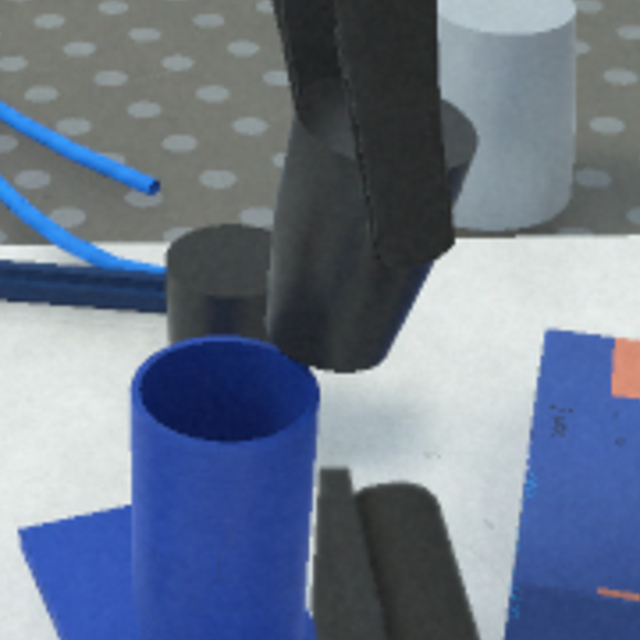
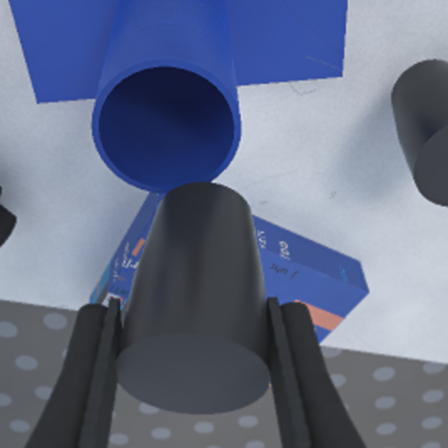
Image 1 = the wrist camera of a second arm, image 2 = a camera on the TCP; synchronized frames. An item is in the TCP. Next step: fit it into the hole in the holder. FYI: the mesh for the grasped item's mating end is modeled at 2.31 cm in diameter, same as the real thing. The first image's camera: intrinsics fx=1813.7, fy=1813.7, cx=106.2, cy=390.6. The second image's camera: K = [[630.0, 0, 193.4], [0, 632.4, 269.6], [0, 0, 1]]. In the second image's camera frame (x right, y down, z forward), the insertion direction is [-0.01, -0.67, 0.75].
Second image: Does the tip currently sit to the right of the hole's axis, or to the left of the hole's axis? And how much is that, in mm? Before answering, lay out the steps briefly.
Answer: Tip at (204, 217), hole at (166, 131)
Gap along the axis ≈ 2.2 mm
Pushed straight in, it lands at (204, 210)
Its miss has a component of 38.0 px right
Scale that way ≈ 5.39 px/mm
Offset = 38.0 / 5.39 = 7.1 mm
So: 7.1 mm right
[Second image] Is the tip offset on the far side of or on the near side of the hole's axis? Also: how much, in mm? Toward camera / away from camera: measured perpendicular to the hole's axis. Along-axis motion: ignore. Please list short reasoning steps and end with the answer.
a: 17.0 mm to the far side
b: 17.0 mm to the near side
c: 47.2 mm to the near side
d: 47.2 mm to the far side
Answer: The second image: tip at (204, 217), hole at (166, 131)
The first image: tip at (327, 333), hole at (225, 389)
Let g be the gap along the axis, d the offset away from the second image's camera, and s the offset to the right in the second image
s ≈ 7.1 mm
In the second image it looks 15.5 mm out along the axis: 0.49 g + 0.87 d - 0.05 s = 15.5
In the first image it looks 8.5 mm out along the axis: 0.81 g + 0.16 d + 0.57 s = 8.5
Solving: g = 2.1 mm, d = 17.0 mm
So: a
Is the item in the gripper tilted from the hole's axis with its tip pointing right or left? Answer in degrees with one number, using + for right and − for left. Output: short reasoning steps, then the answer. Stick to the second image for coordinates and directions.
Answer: Tip at (204, 217)
30 mm back along its center line: (194, 350)
If it were straight, that would be at (208, 333)
The difference has a component of 13.6 px left
At about 6.28 px/mm, that's 13.6 / 6.28 = 2.2 mm
Its tail end leans asin(2.2 / 30) = 4° that way, so its tip points right
So: 4
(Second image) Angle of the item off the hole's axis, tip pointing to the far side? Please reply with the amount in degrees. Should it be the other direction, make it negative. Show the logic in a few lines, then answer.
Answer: Tip at (204, 217)
30 mm back along its center line: (194, 350)
If it were straight, that would be at (208, 333)
The difference has a component of 18.6 px to the far side
At about 4.23 px/mm, that's 18.6 / 4.23 = 4.4 mm
Its tail end leans asin(4.4 / 30) = 8° that way, so its tip points to the near side
So: -8
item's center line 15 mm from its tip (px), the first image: (351, 247)
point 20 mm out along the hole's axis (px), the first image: (228, 268)
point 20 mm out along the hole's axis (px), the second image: (163, 197)
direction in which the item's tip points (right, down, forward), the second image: [0.07, -0.77, 0.64]
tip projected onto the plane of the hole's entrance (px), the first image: (327, 345)
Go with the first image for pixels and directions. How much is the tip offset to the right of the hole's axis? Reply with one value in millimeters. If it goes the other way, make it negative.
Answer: 14.1
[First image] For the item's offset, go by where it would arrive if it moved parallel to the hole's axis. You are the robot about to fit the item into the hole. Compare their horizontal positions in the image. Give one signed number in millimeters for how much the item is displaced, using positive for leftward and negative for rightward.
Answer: -14.1 mm
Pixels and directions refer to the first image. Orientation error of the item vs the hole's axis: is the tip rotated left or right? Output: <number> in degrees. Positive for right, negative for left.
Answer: -9
